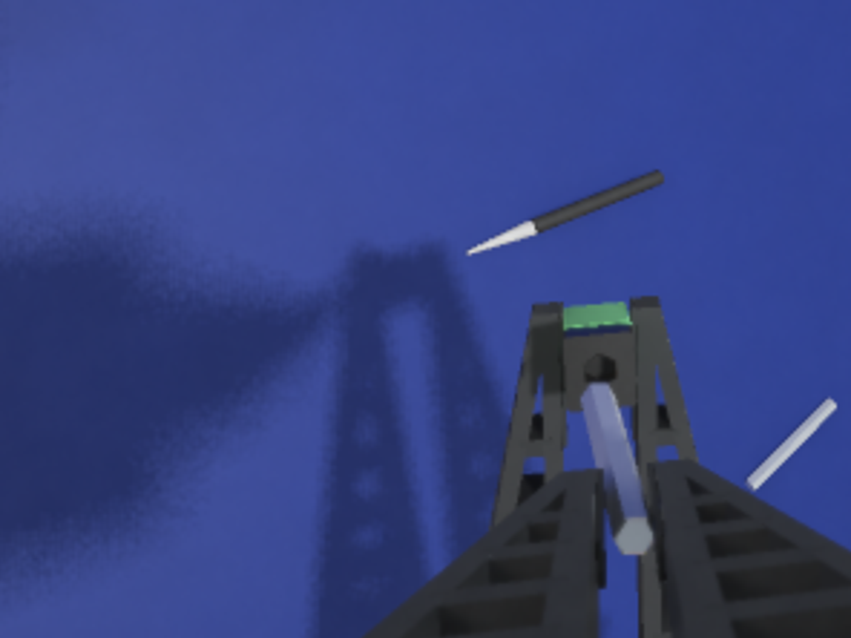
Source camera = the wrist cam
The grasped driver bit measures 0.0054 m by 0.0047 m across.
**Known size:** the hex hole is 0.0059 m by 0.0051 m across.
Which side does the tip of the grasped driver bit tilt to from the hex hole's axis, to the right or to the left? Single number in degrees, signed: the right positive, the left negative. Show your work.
Tip at (597, 397)
30 mm back along its center line: (619, 478)
If it were straight, that would be at (603, 457)
The difference has a component of 16.5 px to the right
At about 7.57 px/mm, that's 16.5 / 7.57 = 2.2 mm
Its rear end leans asin(2.2 / 30) = 4° that way, so its tip points to the left
Final answer: -4
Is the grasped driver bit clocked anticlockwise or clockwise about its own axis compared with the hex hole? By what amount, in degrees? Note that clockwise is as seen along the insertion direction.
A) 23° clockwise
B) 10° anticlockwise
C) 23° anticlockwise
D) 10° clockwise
C
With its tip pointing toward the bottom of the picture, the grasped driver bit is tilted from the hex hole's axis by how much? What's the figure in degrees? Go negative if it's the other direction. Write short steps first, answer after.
Tip at (597, 397)
30 mm back along its center line: (619, 478)
If it were straight, that would be at (603, 457)
The difference has a component of 22.5 px toward the bottom of the picture
At about 7.45 px/mm, that's 22.5 / 7.45 = 3.0 mm
Its rear end leans asin(3.0 / 30) = 6° that way, so its tip points toward the top of the picture
Final answer: -6
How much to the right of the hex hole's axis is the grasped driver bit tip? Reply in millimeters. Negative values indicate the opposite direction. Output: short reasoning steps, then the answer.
Tip at (597, 397), hex hole at (600, 372)
Gap along the axis ≈ 20.9 mm
Pushed straight in, it lands at (595, 365)
Its miss has a component of 5.2 px to the left
Scale that way ≈ 5.84 px/mm
Offset = 5.2 / 5.84 = 0.9 mm
Final answer: -0.9
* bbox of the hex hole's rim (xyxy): [585, 355, 615, 388]
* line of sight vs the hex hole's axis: 14°
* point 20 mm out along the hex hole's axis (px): (603, 403)
